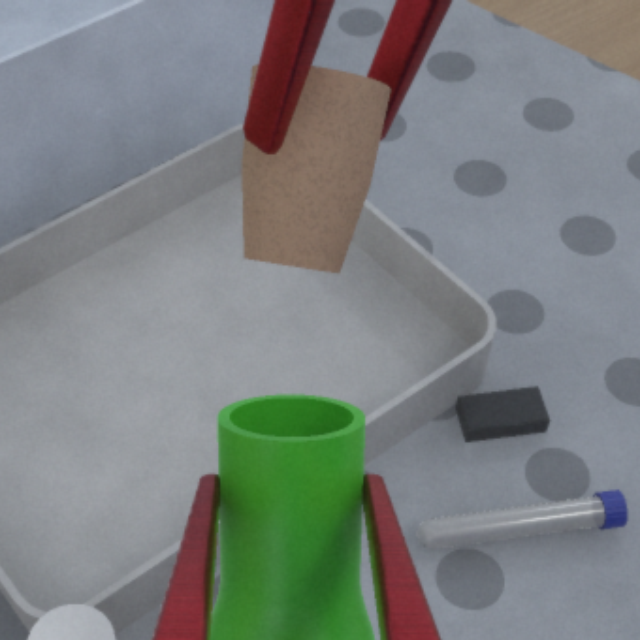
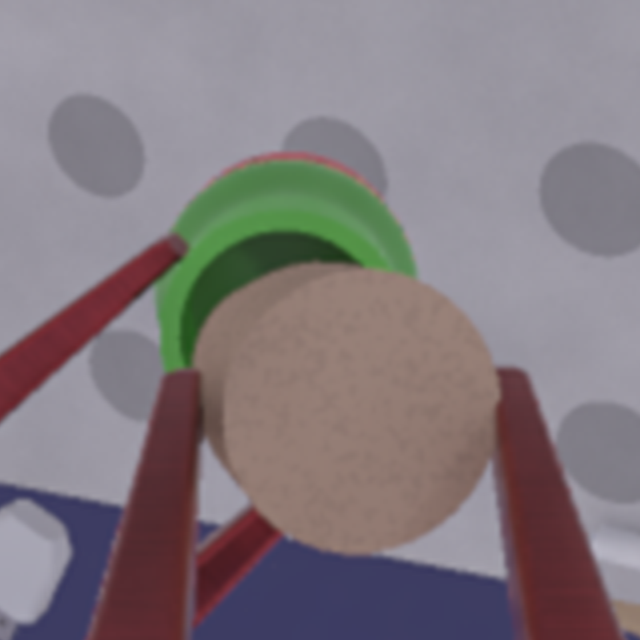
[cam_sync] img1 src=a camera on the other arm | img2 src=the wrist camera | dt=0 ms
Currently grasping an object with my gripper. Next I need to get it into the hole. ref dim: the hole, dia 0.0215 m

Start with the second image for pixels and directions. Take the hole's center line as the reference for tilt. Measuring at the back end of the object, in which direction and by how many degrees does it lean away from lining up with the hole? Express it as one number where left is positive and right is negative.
-13°
